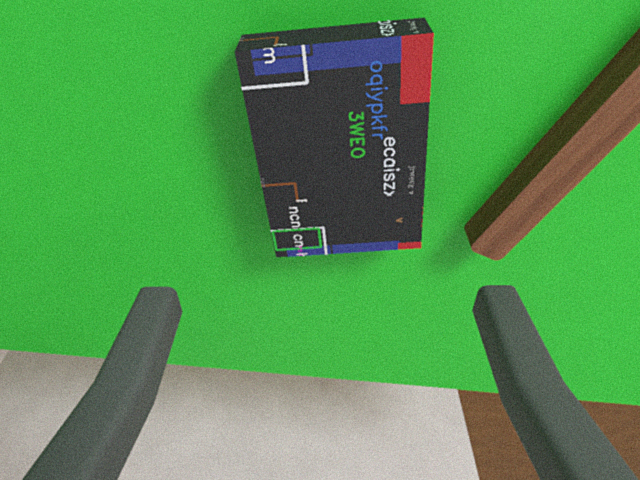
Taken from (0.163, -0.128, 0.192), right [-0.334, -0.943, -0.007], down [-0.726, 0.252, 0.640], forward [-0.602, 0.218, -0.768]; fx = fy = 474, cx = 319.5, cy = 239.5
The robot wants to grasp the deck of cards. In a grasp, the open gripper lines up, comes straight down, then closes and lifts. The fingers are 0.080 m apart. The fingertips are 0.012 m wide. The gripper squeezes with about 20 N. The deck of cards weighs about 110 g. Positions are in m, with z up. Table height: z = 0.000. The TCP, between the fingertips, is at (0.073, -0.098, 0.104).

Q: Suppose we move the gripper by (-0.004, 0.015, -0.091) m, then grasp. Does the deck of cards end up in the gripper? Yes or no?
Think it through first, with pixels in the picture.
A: Open fingertips: (202, 159) and (387, 158)
Their height above the table: 0.013 m
Way in: a finger hits the deck of cards at (388, 173).
Answer: No

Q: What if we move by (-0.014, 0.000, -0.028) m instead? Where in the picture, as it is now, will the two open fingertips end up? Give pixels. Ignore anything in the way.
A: (219, 267) and (460, 265)

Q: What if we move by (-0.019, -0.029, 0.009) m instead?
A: (302, 346) and (603, 345)

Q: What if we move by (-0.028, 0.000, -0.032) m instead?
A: (241, 287) and (463, 286)

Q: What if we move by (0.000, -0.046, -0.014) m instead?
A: (338, 226) and (633, 224)

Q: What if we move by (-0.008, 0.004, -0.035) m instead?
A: (204, 244) and (440, 243)

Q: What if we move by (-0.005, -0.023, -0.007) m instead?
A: (267, 275) and (555, 274)

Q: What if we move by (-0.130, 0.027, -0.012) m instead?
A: (277, 474) and (448, 474)

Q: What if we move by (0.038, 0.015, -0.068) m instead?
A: (130, 92) and (365, 90)
